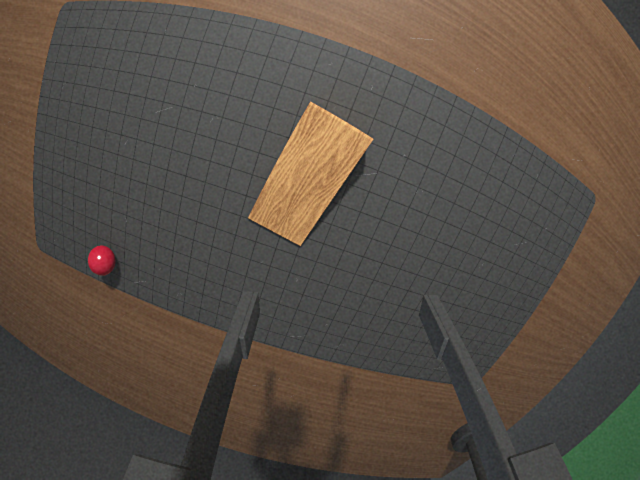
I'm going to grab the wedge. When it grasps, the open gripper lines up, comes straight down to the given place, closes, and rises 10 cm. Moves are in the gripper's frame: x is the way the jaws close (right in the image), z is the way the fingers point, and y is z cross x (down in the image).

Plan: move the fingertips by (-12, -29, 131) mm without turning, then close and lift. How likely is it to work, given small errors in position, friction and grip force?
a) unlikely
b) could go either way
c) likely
b

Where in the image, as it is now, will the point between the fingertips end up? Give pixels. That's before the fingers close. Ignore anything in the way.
(316, 167)

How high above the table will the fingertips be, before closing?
10 mm

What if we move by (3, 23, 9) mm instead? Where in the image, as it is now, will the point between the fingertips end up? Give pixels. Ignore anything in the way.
(343, 334)

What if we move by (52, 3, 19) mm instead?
(448, 285)

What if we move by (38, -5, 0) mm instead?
(437, 295)

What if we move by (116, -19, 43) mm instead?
(532, 228)

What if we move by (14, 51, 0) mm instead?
(363, 387)

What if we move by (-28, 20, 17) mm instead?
(278, 316)

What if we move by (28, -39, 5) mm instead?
(424, 208)

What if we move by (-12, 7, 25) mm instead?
(311, 284)
